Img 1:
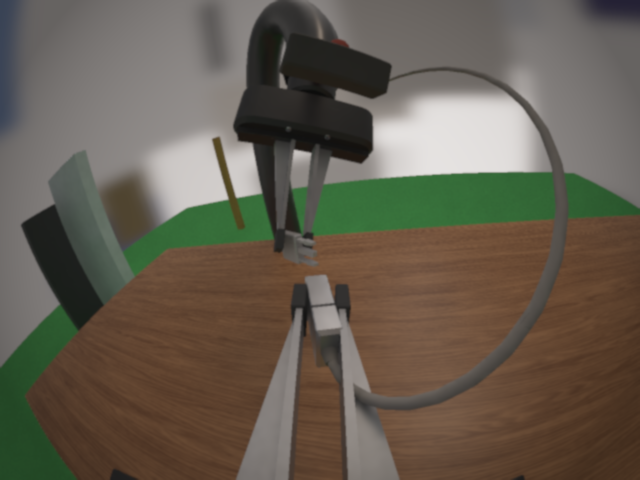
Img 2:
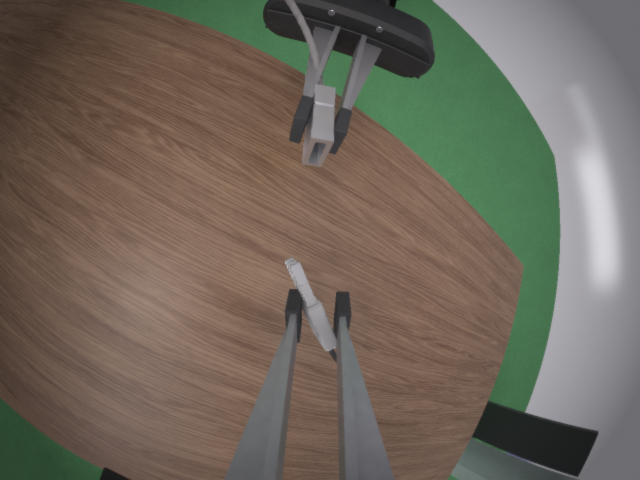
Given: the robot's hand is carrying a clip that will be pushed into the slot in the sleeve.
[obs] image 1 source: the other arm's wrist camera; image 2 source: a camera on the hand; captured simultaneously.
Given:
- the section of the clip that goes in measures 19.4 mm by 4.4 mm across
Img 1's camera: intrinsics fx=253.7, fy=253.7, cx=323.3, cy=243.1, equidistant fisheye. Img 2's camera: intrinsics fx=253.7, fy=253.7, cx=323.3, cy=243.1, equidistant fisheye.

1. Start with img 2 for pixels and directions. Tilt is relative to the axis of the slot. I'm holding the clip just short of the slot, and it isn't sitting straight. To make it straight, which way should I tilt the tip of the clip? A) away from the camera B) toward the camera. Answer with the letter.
A
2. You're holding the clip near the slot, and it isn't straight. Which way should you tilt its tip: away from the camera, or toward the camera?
away
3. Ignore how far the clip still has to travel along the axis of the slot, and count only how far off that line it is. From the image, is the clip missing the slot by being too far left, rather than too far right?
Yes
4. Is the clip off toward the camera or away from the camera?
away from the camera
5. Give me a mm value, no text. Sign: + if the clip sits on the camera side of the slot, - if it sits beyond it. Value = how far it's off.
-6.2
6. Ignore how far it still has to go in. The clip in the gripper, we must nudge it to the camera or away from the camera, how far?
To the camera, 6.2 mm.
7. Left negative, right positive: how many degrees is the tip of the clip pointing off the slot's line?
-25°
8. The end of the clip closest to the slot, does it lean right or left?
It leans left.
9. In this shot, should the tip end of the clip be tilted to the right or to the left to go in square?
It should be tilted to the right.
